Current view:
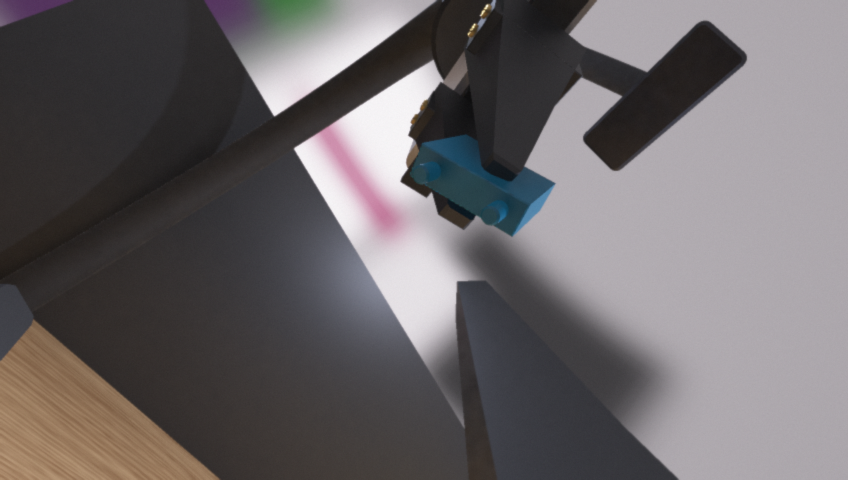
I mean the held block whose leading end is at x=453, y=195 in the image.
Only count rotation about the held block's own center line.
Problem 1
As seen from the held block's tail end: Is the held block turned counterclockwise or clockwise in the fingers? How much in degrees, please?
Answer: clockwise, 17.2 degrees
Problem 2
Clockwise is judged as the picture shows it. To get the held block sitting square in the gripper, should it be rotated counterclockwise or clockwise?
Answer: clockwise
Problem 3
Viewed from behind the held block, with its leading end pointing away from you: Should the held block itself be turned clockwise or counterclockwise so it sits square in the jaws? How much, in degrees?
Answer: counterclockwise, 17.2 degrees
